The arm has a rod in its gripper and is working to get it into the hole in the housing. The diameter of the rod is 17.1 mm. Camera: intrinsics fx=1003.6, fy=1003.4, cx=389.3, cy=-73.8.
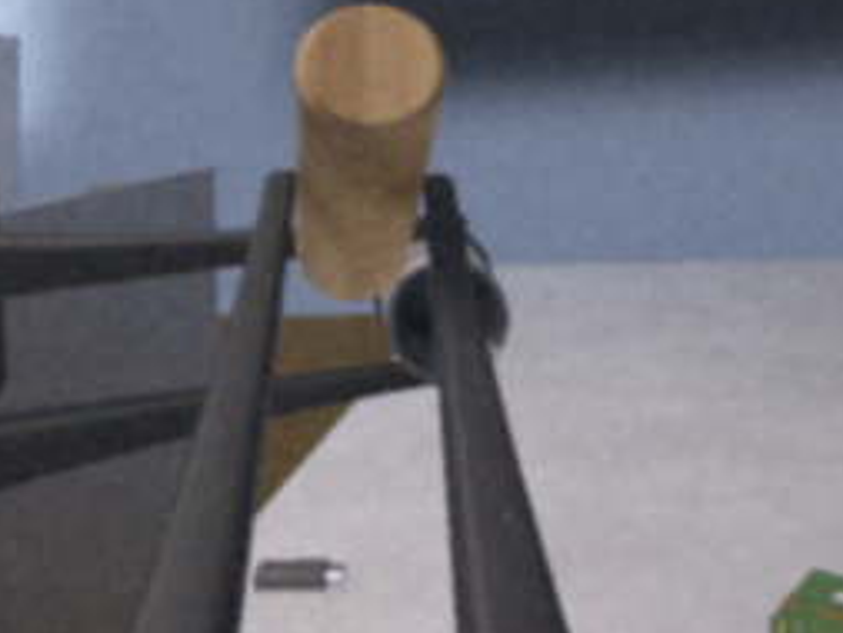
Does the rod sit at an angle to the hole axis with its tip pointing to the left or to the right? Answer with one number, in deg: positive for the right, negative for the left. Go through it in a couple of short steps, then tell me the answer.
Tip at [352, 248]
50 mm back along its center line: [369, 82]
If it were straight, that would be at [356, 330]
The difference has a component of 13.7 px to the right
At about 9.05 px/mm, that's 13.7 / 9.05 = 1.5 mm
Its tail end leans asin(1.5 / 50) = 2° that way, so its tip points to the left
So: -2
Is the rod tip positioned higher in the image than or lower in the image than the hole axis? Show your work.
Tip at [352, 248], hole at [447, 319]
Gap along the axis ≈ 7.3 mm
Pushed straight in, it lands at [352, 240]
Its miss has a component of 80.5 px toward the top of the picture
Scale that way ≈ 6.46 px/mm
Offset = 80.5 / 6.46 = 12.5 mm
So: higher
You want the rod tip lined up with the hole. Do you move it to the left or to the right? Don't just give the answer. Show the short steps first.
Tip at [352, 248], hole at [447, 319]
Gap along the axis ≈ 7.3 mm
Pushed straight in, it lands at [352, 240]
Its miss has a component of 95.4 px to the left
Scale that way ≈ 6.2 px/mm
Offset = 95.4 / 6.2 = 15.4 mm
So: right
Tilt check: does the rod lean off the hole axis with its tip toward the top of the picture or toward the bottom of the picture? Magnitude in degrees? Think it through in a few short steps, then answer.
Tip at [352, 248]
50 mm back along its center line: [369, 82]
If it were straight, that would be at [356, 330]
The difference has a component of 238.6 px toward the top of the picture
At about 9.31 px/mm, that's 238.6 / 9.31 = 25.6 mm
Its tail end leans asin(25.6 / 50) = 31° that way, so its tip points toward the bottom of the picture
So: down, 31°
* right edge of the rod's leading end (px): [401, 248]
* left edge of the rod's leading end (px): [303, 247]
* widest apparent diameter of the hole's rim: 114 px
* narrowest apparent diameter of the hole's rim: 108 px
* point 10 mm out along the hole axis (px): [454, 336]
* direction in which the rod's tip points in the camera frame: [-0.07, 0.63, 0.77]
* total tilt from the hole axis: 31°
